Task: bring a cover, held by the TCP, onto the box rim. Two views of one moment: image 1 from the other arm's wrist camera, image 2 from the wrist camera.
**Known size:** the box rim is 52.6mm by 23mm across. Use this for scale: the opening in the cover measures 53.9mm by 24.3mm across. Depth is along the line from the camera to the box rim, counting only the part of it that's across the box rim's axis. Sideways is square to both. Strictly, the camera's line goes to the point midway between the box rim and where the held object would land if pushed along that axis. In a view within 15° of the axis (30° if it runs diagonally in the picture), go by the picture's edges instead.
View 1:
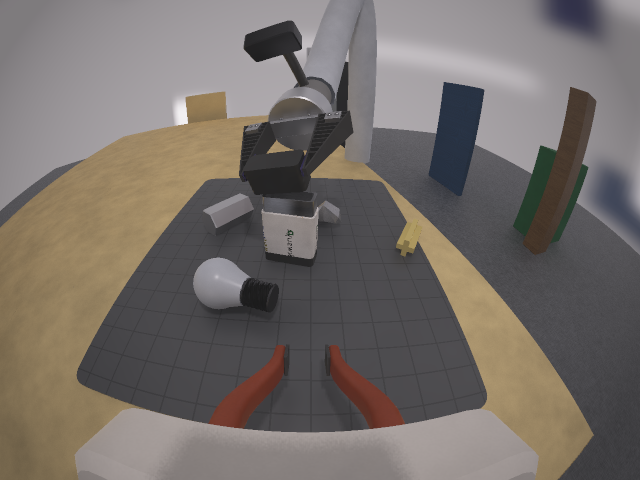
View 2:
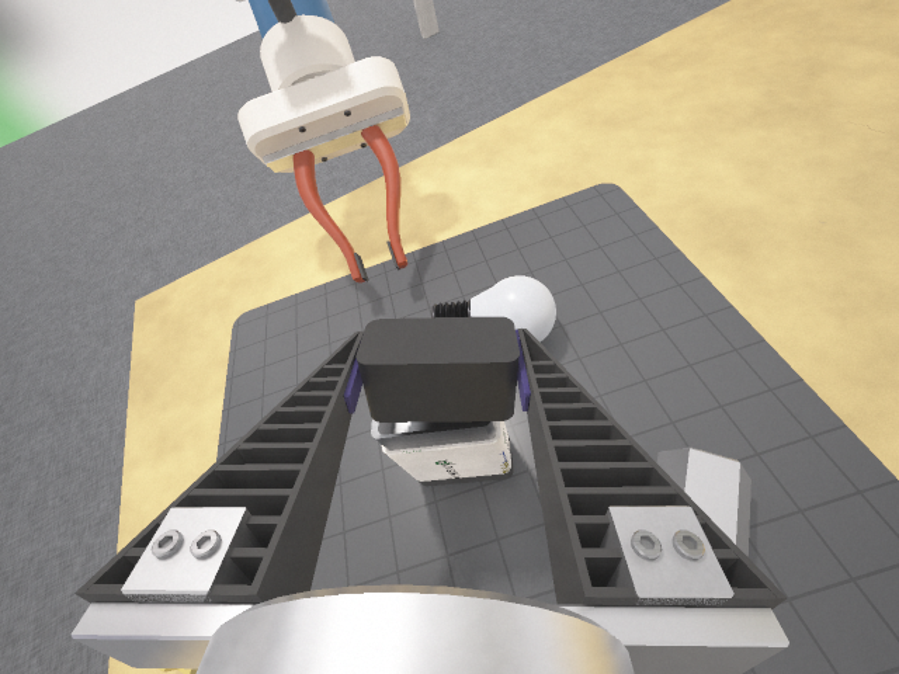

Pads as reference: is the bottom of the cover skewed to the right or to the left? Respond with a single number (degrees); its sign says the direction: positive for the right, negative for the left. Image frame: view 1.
0

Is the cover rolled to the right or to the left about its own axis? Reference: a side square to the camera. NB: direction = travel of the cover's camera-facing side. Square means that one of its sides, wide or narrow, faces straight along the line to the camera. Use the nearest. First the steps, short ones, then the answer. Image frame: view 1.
Across its bottom, its midline runs from (257, 186) to (309, 183)
Square to the camera, that would run from (255, 195) to (308, 174)
So it's rolled about 29° to the left
Answer: Left

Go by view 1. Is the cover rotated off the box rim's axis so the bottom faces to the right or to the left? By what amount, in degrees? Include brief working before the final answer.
Bottom at (282, 184)
30 mm back along its center line: (272, 160)
If it were straight, that would be at (281, 155)
The difference has a component of 8.7 px to the left
At about 1.08 px/mm, that's 8.7 / 1.08 = 8.1 mm
Its back end leans asin(8.1 / 30) = 16° that way, so its bottom points to the right
Answer: Right, 16°

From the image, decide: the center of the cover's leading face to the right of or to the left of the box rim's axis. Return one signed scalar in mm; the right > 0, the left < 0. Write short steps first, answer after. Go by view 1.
Bottom at (282, 184), box rim at (289, 194)
Gap along the axis ≈ 9.5 mm
Pushed straight on, it lands at (282, 193)
Its miss has a component of 7.6 px to the left
Scale that way ≈ 1.0 px/mm
Offset = 7.6 / 1.0 = 7.6 mm
Answer: -7.6

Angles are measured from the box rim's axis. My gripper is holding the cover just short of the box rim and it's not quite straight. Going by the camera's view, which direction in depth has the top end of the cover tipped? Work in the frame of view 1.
Toward the camera

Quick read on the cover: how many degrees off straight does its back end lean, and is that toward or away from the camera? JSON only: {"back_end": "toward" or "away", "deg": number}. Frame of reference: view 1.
{"back_end": "toward", "deg": 14}

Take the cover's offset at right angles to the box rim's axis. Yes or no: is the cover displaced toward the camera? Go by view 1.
No
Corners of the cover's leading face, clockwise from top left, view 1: (261, 178), (311, 174), (306, 192), (252, 195)
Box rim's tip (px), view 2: (429, 407)
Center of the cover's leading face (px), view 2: (442, 396)
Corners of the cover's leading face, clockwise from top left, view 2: (379, 375), (508, 373), (515, 421), (368, 423)
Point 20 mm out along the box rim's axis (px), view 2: (415, 386)
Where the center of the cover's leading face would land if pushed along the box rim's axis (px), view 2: (447, 406)
